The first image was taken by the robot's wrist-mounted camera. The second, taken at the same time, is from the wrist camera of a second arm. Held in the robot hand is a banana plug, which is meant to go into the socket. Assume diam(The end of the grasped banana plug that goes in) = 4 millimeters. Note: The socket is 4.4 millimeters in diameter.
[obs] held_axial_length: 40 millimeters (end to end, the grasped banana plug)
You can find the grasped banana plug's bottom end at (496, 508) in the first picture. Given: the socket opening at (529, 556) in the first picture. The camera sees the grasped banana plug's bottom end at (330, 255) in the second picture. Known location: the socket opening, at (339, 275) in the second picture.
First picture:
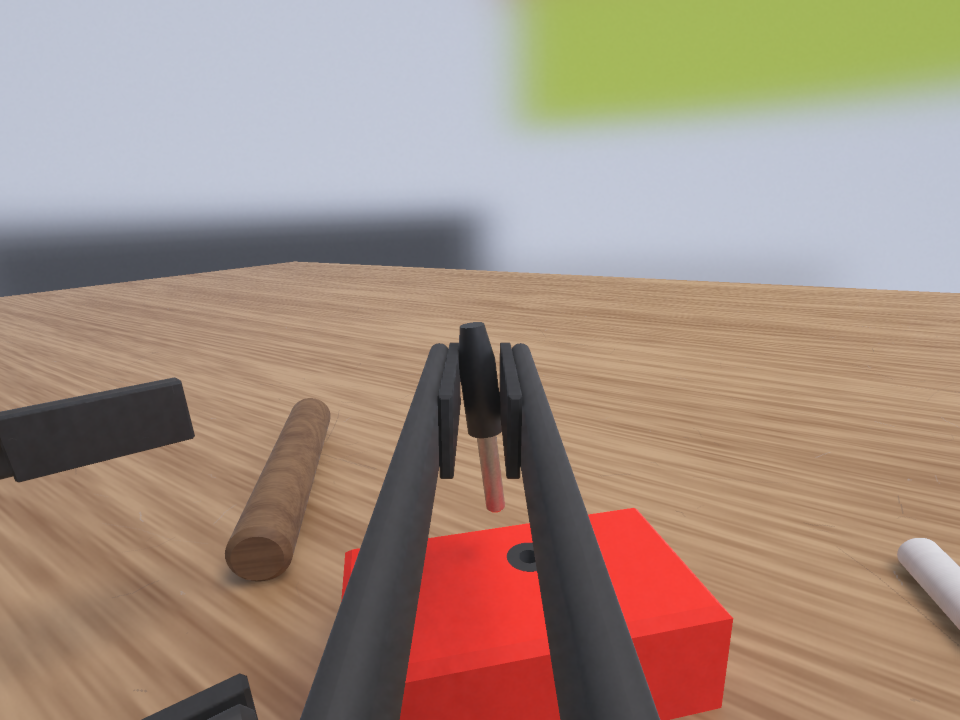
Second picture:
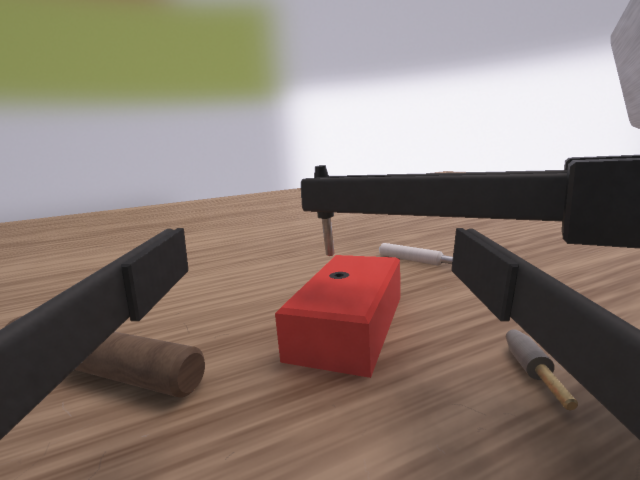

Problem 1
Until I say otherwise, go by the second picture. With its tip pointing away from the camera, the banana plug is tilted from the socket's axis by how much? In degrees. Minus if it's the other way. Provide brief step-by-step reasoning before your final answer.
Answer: If it were straight, the banana plug would be seen about 73° from end-on
It's seen about 68° from end-on
Its top leans 73 - 68 = 5° closer to the camera, so its tip points farther from the camera
Answer: 5
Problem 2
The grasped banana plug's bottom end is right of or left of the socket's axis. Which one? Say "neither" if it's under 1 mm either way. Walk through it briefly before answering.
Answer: Tip at (330, 255), socket at (339, 275)
Gap along the axis ≈ 12.0 mm
Pushed straight in, it lands at (332, 280)
Its miss has a component of 7.6 px left
Scale that way ≈ 2.16 px/mm
Offset = 7.6 / 2.16 = 3.5 mm
Answer: Left
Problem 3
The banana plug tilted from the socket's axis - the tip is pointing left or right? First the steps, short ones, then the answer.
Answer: Tip at (330, 255)
30 mm back along its center line: (322, 188)
If it were straight, that would be at (325, 187)
The difference has a component of 3.0 px left
At about 2.37 px/mm, that's 3.0 / 2.37 = 1.3 mm
Its top leans asin(1.3 / 30) = 2° that way, so its tip points right
Answer: Right
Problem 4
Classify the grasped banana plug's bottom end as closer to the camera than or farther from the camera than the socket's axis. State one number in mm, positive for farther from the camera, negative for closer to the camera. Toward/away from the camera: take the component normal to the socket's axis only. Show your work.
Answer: The second picture: tip at (330, 255), socket at (339, 275)
The first picture: tip at (496, 508), socket at (529, 556)
Let g be the gap along the axis, d the offset away from the second picture's camera, and s the offset to the right in the second picture
s ≈ -3.5 mm
In the second picture it looks 9.2 mm out along the axis: 0.94 g + 0.35 d = 9.2
In the first picture it looks -6.8 mm across the axis (right is positive): 0.81 d + 0.59 s = -6.8
Solving: g = 12.0 mm, d = -5.8 mm
Answer: -5.8
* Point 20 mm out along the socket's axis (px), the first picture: (528, 473)
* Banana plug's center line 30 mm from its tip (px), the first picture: (478, 373)
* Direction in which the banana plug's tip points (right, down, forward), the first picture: [0.12, 0.95, 0.29]
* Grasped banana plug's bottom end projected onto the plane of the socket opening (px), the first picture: (497, 557)
